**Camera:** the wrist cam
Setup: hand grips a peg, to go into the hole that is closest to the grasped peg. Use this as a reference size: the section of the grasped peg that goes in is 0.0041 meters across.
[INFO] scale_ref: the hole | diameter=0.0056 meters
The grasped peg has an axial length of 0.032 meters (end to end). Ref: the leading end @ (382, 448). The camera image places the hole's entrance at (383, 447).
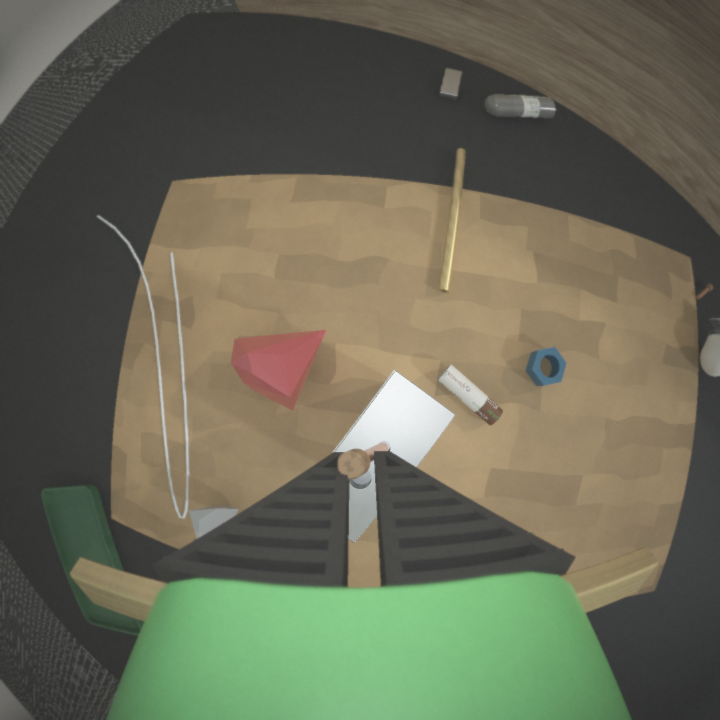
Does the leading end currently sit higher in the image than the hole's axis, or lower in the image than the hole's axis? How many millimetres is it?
Higher, 3 mm
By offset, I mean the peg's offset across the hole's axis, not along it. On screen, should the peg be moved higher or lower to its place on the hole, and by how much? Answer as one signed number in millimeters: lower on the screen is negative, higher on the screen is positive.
-3 mm
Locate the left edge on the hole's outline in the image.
(376, 447)
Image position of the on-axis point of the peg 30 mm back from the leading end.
(353, 463)
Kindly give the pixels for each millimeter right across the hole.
2.5
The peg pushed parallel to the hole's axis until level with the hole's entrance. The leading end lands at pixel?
(383, 440)
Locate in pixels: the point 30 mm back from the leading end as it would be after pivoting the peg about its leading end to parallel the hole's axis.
(380, 464)
